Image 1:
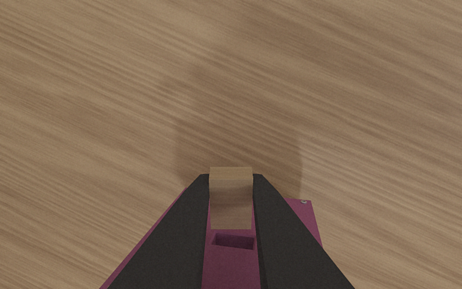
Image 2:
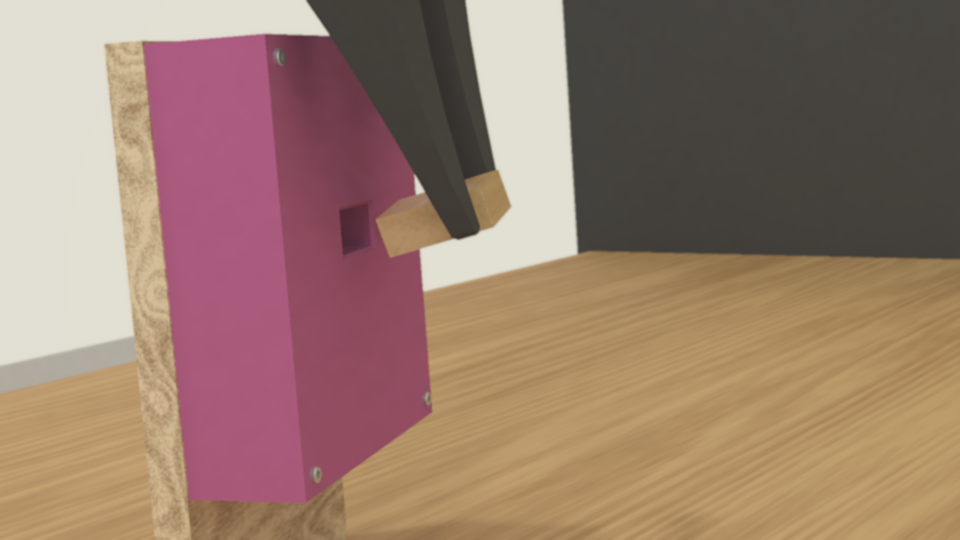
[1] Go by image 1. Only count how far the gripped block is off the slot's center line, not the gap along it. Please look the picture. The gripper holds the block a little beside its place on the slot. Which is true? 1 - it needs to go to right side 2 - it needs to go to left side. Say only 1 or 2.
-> 1

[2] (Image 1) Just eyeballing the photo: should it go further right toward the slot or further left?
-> It should go further right.

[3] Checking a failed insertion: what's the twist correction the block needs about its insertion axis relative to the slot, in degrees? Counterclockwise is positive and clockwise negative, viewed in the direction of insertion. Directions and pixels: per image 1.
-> -10°

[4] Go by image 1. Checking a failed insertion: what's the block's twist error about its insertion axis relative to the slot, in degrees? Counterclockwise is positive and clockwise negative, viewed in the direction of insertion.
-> 10°

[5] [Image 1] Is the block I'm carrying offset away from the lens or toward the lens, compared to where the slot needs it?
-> It's offset away from the lens.

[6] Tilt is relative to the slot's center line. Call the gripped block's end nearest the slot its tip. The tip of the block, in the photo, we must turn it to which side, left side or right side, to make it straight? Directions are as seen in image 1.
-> left

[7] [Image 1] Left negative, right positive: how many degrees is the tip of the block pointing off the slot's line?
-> 2°

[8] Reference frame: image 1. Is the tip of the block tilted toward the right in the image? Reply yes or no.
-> yes

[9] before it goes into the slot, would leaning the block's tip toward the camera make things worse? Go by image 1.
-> no

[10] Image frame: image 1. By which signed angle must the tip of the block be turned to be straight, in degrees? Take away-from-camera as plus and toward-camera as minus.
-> -13°
